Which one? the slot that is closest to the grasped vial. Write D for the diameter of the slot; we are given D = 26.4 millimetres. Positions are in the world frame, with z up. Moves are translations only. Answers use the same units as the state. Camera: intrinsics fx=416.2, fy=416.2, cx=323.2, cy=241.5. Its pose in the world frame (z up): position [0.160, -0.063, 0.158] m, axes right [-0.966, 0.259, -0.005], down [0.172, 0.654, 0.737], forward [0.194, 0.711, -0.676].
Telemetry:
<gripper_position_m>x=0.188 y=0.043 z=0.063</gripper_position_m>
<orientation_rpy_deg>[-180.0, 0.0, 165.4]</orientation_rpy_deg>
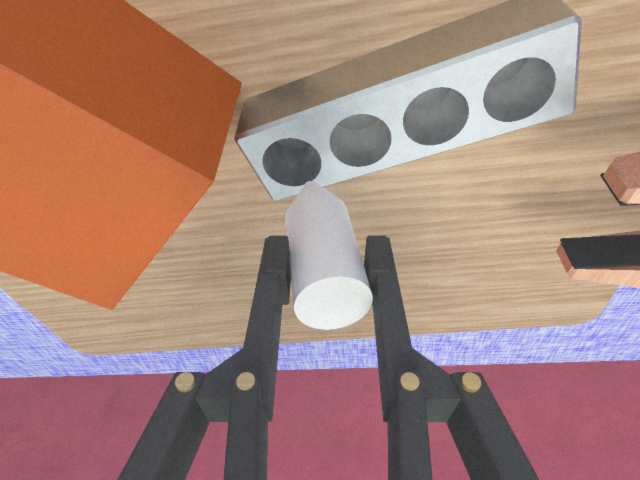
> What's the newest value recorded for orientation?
[-180.0, 0.0, 165.4]
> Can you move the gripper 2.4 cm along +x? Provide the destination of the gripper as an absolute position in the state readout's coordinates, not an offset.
x=0.212 y=0.043 z=0.063
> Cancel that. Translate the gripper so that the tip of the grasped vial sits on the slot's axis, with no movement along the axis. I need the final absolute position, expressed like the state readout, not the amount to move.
x=0.196 y=0.038 z=0.063
